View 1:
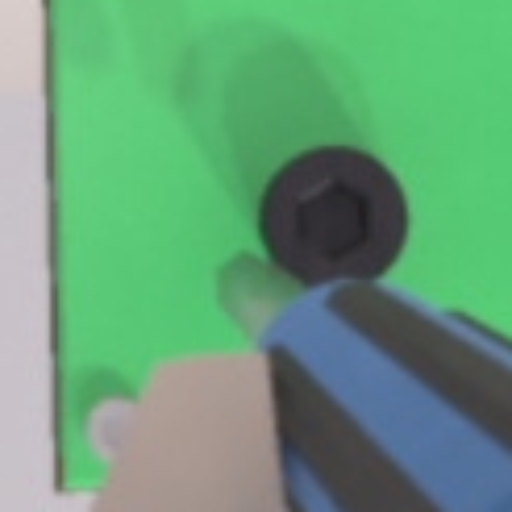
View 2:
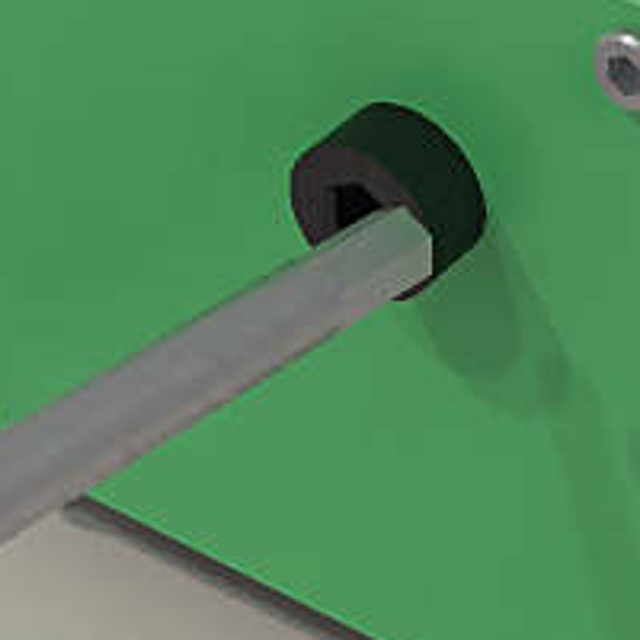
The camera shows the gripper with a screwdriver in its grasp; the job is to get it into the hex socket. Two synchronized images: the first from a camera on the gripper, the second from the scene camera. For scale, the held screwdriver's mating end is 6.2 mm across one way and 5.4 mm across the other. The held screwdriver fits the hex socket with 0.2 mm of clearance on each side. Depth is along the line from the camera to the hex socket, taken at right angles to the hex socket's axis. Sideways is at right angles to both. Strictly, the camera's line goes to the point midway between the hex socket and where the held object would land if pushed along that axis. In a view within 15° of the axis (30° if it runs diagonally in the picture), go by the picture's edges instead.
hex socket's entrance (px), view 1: (334, 219)
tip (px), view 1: (245, 284)
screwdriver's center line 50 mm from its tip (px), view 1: (322, 358)
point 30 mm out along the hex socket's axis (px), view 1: (359, 215)
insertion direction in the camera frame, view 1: [0.01, 0.07, 1.00]
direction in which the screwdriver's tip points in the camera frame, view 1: [-0.07, -0.01, 1.00]
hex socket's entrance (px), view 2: (360, 224)
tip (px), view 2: (407, 240)
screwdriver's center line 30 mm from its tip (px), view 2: (101, 426)
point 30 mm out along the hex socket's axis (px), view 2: (94, 440)
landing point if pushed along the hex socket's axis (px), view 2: (450, 204)
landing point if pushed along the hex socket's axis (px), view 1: (243, 283)

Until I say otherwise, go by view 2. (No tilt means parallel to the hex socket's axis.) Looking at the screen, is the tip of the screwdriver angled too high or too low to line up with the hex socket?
Too low

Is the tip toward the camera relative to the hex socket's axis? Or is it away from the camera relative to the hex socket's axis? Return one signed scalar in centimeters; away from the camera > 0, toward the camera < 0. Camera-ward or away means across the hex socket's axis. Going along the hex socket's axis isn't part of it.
-1.0

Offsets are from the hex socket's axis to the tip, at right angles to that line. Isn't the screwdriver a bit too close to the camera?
Yes

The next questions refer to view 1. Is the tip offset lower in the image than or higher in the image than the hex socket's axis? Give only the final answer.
lower

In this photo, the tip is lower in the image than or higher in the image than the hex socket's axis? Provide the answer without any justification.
lower
